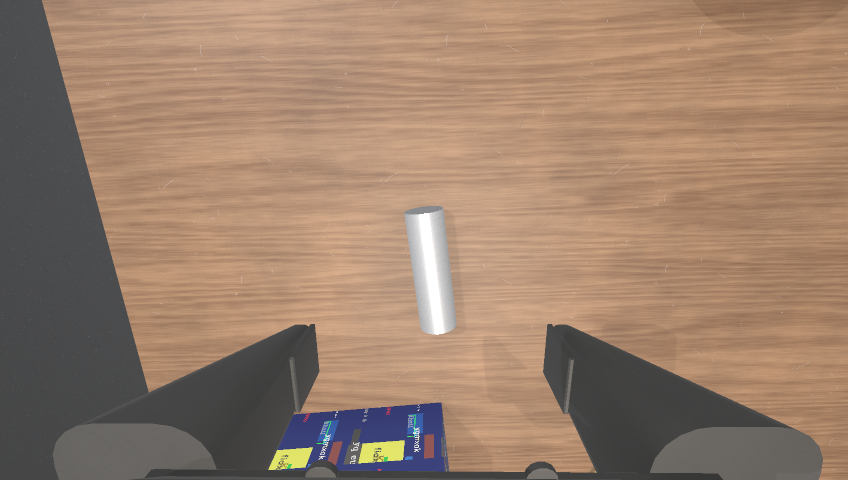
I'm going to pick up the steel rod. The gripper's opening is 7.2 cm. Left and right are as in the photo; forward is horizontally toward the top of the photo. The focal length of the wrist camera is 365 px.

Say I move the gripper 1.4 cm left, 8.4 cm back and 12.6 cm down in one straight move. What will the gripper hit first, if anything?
Nothing
